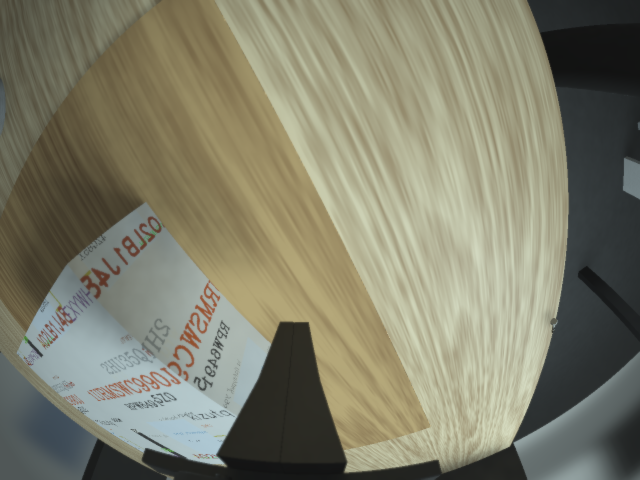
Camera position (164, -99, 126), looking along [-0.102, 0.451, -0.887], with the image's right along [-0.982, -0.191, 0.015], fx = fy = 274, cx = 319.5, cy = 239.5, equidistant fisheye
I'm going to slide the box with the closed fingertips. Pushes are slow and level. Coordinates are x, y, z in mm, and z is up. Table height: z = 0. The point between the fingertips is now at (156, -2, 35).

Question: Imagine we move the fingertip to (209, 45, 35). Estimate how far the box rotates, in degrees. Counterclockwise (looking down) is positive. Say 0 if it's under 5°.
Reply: 0
